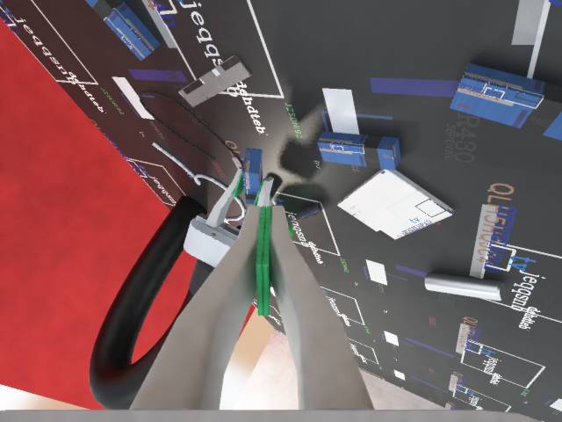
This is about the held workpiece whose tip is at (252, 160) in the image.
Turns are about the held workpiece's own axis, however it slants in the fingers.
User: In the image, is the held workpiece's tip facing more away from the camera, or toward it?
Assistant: toward
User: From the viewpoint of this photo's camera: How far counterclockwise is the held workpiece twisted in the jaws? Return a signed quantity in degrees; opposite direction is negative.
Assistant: 22
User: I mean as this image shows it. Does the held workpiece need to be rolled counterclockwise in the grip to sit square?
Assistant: no
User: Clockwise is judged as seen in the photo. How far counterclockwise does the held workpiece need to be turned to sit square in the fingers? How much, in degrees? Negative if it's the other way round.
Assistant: -22
